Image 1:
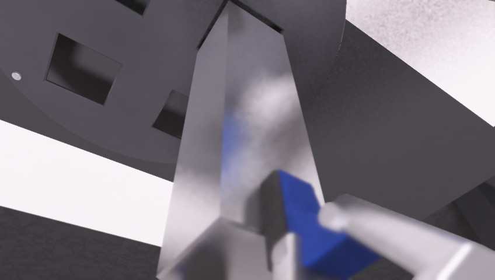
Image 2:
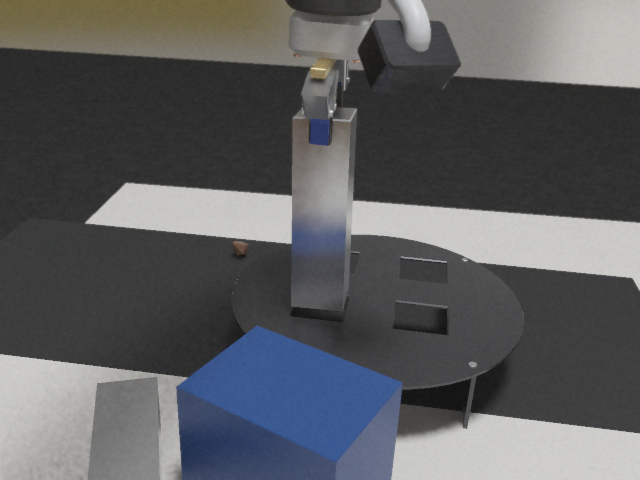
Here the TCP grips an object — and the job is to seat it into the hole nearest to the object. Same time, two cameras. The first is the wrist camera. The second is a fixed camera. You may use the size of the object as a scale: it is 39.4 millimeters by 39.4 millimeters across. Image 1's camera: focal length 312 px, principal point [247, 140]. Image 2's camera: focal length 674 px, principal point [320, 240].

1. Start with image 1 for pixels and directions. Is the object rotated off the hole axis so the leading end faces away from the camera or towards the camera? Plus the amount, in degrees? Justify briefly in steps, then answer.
If it were straight, the object would be seen about 23° from end-on
It's seen about 26° from end-on
Its tail end leans 26 - 23 = 3° away from the camera, so its leading end points towards the camera
=> Towards, 3°
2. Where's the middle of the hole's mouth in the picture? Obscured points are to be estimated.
[239, 39]
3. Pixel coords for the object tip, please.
[239, 43]
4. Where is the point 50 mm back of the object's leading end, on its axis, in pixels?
[240, 88]
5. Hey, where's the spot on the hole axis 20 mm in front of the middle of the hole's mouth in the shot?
[239, 52]
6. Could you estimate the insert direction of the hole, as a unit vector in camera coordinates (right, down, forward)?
[-0.03, -0.65, 0.76]
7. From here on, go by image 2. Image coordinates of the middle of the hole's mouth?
[320, 305]
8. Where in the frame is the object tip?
[320, 298]
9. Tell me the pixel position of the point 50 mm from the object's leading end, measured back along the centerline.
[322, 239]
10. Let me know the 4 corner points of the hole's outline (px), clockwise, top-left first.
[299, 289], [348, 295], [342, 321], [290, 315]
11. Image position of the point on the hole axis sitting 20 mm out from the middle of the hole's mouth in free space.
[321, 282]
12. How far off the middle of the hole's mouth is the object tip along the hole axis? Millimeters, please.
6.3 mm
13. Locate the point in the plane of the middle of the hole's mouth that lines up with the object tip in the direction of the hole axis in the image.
[320, 304]
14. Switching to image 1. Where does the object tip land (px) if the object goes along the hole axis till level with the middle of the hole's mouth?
[239, 39]
